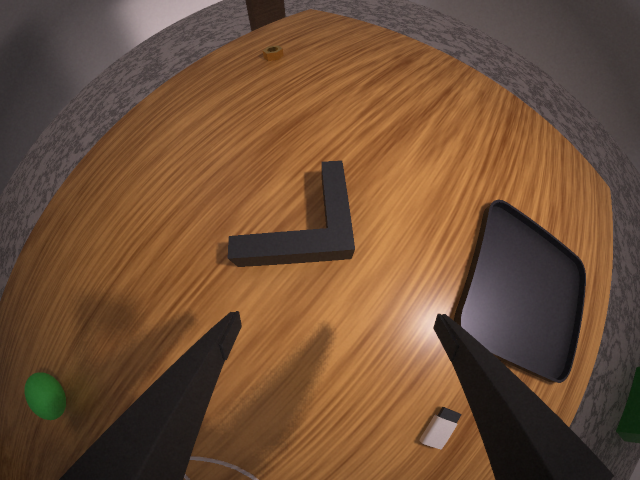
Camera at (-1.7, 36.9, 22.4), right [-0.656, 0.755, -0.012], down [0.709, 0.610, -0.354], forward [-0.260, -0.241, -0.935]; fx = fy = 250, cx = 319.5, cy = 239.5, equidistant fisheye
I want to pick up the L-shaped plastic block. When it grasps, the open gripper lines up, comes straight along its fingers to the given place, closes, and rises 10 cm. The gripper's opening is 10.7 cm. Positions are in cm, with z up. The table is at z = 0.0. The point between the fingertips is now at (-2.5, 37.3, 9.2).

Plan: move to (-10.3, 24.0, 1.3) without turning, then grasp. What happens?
A finger hits the L-shaped plastic block on the way in.
